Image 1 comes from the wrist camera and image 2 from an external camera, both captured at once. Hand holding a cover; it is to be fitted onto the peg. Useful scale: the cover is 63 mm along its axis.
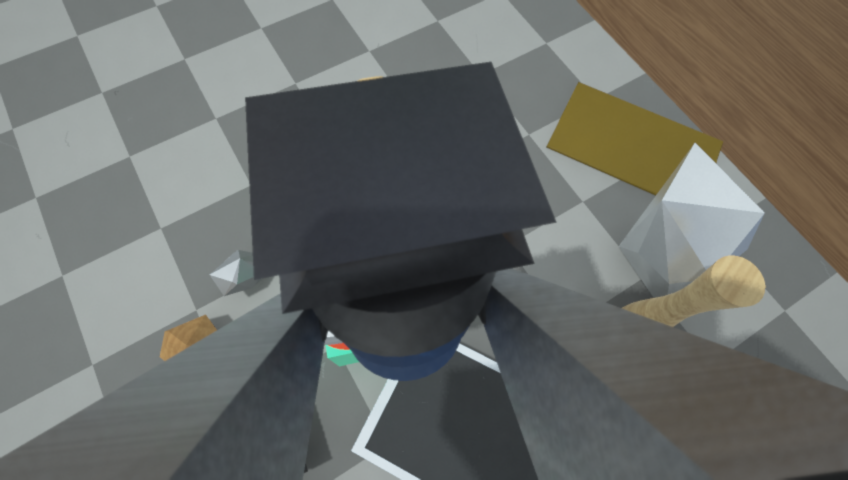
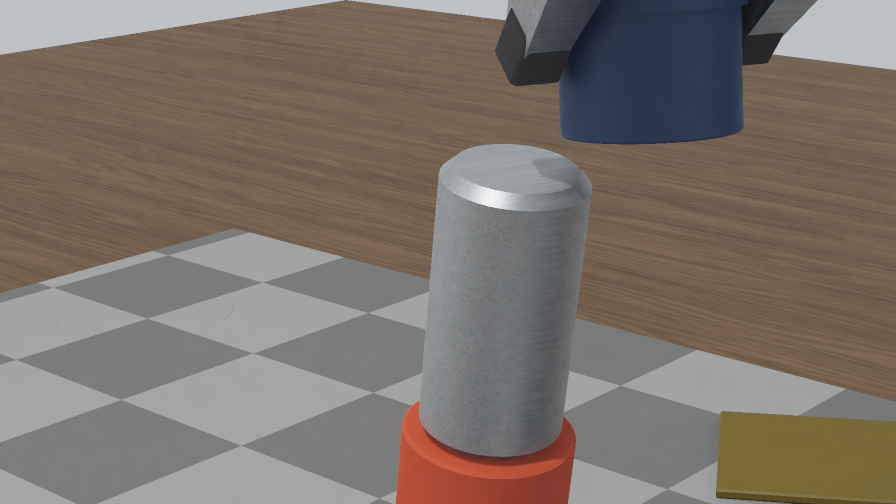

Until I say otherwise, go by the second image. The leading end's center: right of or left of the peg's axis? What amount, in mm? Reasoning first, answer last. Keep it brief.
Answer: Leading end at (651, 132), peg at (516, 168)
Gap along the axis ≈ 7.8 mm
Pushed straight on, it lands at (645, 177)
Its miss has a component of 128.4 px right
Scale that way ≈ 6.29 px/mm
Offset = 128.4 / 6.29 = 20.4 mm
So: right, 20.4 mm
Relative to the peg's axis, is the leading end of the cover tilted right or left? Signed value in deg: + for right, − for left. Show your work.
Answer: Leading end at (651, 132)
10 mm back along its center line: (649, 68)
If it were straight, that would be at (659, 72)
The difference has a component of 10.0 px left
At about 6.45 px/mm, that's 10.0 / 6.45 = 1.6 mm
Its rear end leans asin(1.6 / 10) = 9° that way, so its leading end points right
So: 9
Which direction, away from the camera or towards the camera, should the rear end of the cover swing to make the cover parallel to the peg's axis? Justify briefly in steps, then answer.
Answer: If it were straight, the cover would be seen about 70° from end-on
It's seen about 83° from end-on
Its rear end leans 83 - 70 = 13° away from the camera, so its leading end points towards the camera
So: towards
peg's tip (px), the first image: (328, 296)
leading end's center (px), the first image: (404, 320)
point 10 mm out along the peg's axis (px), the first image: (321, 292)
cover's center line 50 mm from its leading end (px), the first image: (394, 212)
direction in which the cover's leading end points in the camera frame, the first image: [-0.01, 0.46, 0.89]
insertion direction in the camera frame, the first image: [-0.06, 0.20, 0.98]
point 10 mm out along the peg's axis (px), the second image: (523, 109)
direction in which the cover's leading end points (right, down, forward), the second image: [0.05, 0.98, 0.19]
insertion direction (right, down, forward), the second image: [-0.08, 0.90, 0.42]
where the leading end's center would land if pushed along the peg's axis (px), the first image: (403, 321)
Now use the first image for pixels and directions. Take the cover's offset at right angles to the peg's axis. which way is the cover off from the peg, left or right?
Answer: right
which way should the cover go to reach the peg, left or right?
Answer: left
